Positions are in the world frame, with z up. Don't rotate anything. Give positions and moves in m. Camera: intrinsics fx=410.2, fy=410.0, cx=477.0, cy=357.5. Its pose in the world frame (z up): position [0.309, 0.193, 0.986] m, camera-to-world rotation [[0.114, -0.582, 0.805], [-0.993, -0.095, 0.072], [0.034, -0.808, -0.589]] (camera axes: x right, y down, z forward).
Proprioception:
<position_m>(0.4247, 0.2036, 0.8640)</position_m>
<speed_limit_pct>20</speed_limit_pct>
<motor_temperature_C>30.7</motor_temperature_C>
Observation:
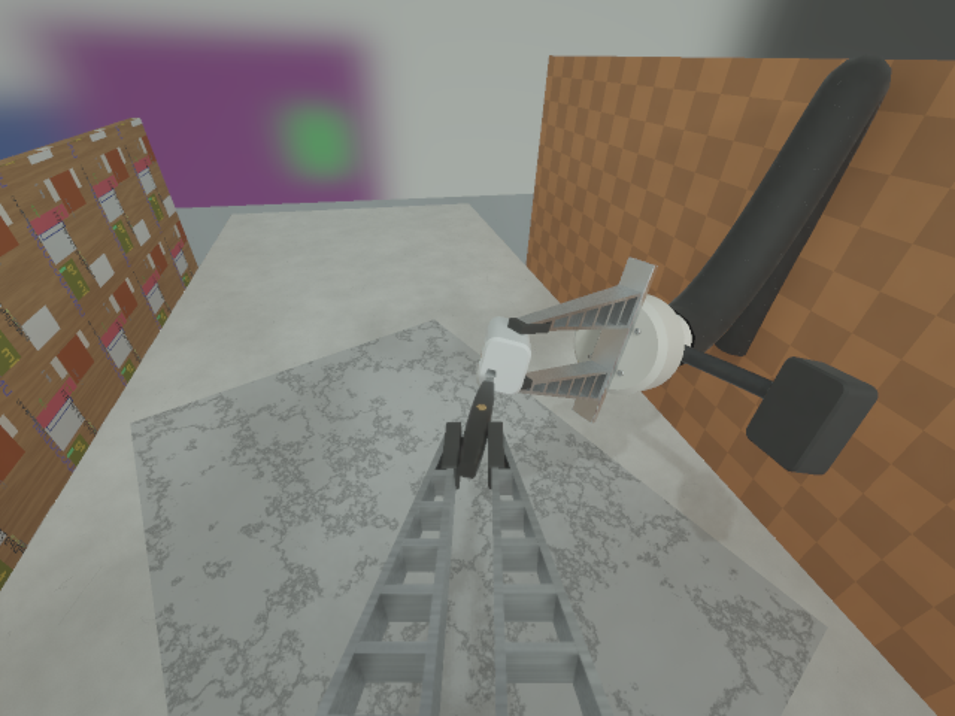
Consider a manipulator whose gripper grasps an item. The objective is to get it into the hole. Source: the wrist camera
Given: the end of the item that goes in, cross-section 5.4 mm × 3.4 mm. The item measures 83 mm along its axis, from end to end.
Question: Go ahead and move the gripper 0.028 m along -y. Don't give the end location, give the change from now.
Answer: (0.0000, -0.0280, 0.0000)

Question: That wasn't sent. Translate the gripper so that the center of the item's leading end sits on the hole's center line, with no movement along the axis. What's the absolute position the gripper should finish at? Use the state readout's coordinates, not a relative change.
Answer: (0.4251, 0.2033, 0.8657)
